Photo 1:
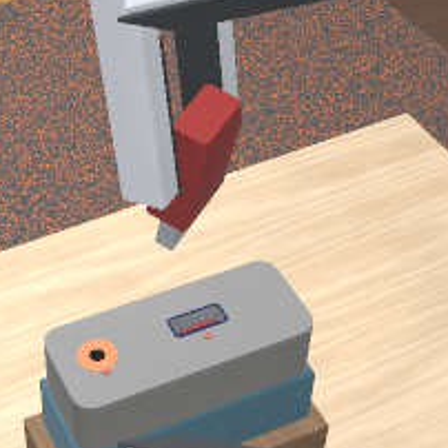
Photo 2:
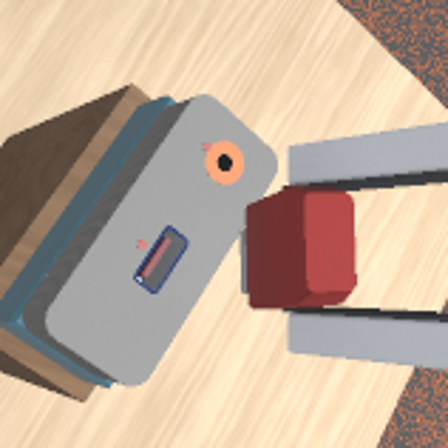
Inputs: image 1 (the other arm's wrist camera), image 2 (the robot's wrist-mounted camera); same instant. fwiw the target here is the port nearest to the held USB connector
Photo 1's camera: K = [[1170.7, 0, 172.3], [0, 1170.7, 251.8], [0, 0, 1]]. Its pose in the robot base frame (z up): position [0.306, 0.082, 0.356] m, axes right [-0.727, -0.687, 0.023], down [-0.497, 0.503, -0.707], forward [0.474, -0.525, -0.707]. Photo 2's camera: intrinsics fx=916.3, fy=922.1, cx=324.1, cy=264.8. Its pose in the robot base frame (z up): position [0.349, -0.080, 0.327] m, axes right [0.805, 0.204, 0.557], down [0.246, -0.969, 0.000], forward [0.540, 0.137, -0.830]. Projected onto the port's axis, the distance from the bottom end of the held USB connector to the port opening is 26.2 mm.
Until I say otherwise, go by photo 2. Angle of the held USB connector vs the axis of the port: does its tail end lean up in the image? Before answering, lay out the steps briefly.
Leading end at (251, 261)
30 mm back along its center line: (310, 247)
If it were straight, that would be at (342, 261)
The difference has a component of 14.5 px up in the image
At about 6.27 px/mm, that's 14.5 / 6.27 = 2.3 mm
Its tail end leans asin(2.3 / 30) = 4° that way, so its leading end points down in the image
Final answer: yes
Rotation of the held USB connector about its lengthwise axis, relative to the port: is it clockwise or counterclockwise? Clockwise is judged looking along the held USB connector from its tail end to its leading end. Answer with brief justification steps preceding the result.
Across its leading end, its midline runs from (250, 230) to (252, 293)
Matched to the port, that would run from (267, 236) to (234, 288)
So it's rolled about 35° counterclockwise
Final answer: counterclockwise
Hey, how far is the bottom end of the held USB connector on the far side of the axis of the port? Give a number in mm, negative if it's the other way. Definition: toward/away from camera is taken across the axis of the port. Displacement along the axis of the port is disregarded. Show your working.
Photo 2: leading end at (251, 261), port at (161, 259)
Photo 1: leading end at (176, 229), port at (197, 320)
Let g be the gap along the axis, d the offset away from photo 2's camera, and s the offset downward in photo 2
s ≈ 0.6 mm
In photo 2 it looks 16.7 mm out along the axis: 0.4 g + 0.92 d = 16.7
In photo 1 it looks 20.0 mm out along the axis: 0.67 g + 0.32 d + 0.67 s = 20.0
Solving: g = 26.0 mm, d = 6.9 mm
Final answer: 6.9
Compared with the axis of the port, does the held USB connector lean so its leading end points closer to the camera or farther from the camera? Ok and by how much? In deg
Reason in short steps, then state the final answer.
If it were straight, the held USB connector would be seen about 29° from end-on
It's seen about 19° from end-on
Its tail end leans 29 - 19 = 10° closer to the camera, so its leading end points farther from the camera
Final answer: 10 degrees farther
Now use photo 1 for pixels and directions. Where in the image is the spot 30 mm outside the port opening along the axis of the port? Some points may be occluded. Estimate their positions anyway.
(202, 228)
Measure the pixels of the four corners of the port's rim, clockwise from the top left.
(168, 321), (216, 304), (226, 319), (178, 336)
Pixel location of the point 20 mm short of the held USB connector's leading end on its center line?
(191, 172)
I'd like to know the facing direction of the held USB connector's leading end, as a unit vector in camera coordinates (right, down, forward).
[-0.15, 0.58, 0.80]
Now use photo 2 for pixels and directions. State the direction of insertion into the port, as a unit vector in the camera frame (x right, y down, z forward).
[-0.56, 0.00, 0.83]
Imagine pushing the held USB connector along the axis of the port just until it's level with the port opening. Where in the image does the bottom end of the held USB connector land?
(191, 262)
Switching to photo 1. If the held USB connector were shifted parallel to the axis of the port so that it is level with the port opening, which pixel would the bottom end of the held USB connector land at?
(173, 308)
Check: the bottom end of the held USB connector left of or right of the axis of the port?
left
